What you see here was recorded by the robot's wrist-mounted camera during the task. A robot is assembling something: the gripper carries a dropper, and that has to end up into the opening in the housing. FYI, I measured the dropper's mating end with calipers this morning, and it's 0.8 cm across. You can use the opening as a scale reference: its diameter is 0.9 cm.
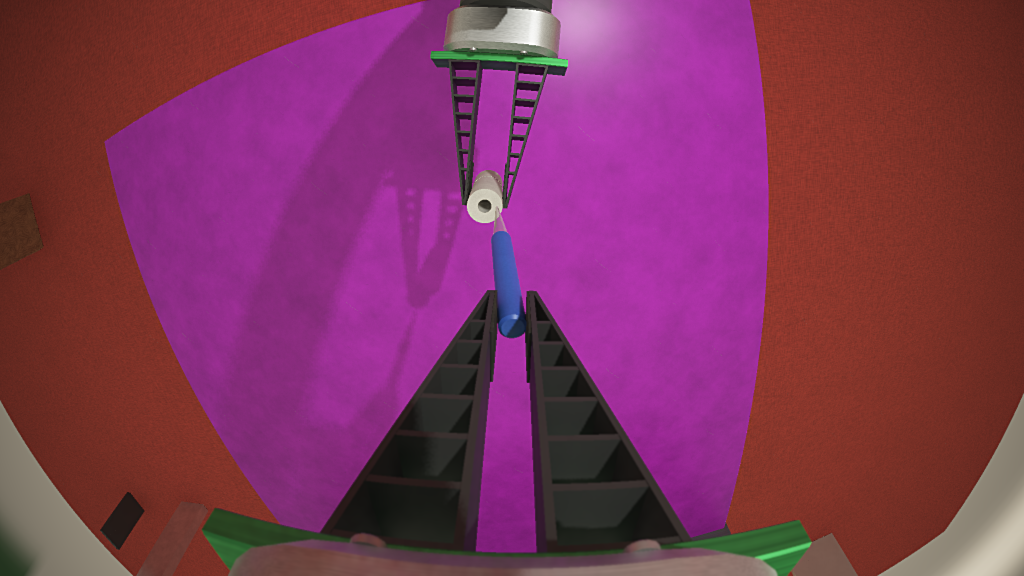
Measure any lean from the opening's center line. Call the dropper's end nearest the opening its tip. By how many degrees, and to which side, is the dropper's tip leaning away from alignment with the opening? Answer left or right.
3 degrees, left

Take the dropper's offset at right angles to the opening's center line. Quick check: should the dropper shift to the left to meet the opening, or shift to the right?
It should shift to the left.

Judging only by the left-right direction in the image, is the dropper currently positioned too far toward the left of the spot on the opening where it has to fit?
No

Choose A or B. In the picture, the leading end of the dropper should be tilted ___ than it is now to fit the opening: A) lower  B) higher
A

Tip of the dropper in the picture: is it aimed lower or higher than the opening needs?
higher

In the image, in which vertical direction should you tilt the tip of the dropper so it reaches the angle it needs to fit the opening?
Down

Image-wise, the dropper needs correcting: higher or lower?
Lower

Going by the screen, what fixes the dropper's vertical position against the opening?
Bring it lower
